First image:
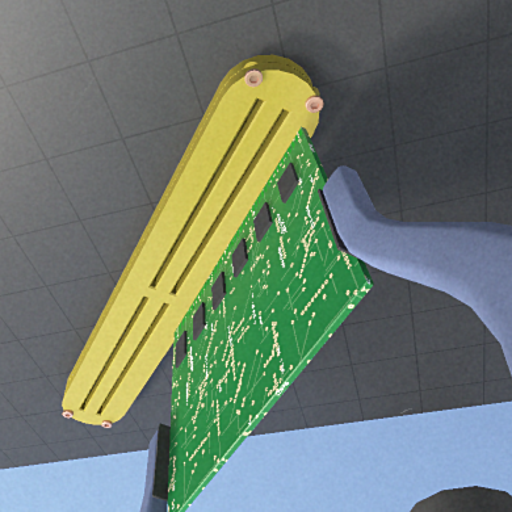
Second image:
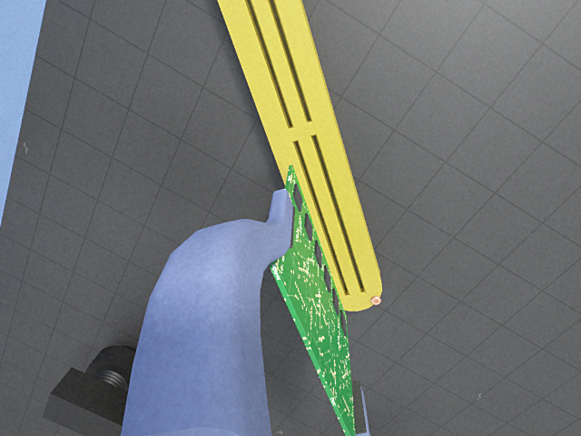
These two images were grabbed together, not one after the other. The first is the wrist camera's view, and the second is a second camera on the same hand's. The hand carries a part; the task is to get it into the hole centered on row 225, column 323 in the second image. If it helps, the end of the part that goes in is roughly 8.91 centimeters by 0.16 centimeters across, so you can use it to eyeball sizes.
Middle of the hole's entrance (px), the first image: (222, 215)
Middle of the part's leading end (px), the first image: (231, 242)
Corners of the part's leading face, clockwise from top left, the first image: (297, 132), (301, 134), (180, 329), (176, 328)
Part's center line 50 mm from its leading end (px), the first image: (244, 360)
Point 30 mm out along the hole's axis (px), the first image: (224, 275)
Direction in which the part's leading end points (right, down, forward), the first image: [0.02, -0.52, 0.85]
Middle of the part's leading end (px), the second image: (321, 249)
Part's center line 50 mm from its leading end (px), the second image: (321, 330)
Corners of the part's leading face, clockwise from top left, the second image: (290, 170), (294, 169), (345, 313), (342, 313)
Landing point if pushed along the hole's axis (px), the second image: (322, 232)
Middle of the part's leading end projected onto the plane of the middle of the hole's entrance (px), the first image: (230, 209)

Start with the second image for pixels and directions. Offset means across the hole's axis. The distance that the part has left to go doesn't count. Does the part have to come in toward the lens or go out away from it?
in

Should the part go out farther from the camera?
No

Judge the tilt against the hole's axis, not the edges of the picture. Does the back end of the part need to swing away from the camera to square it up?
No

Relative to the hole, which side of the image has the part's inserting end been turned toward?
Left

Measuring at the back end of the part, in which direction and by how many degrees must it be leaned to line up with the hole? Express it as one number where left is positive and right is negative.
+3°

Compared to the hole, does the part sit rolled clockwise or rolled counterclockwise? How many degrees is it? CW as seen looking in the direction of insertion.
Clockwise, 1°

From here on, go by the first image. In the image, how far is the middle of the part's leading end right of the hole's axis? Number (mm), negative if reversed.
2.8

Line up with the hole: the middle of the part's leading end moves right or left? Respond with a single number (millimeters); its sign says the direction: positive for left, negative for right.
2.8

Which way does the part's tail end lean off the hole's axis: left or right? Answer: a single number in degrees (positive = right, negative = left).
2
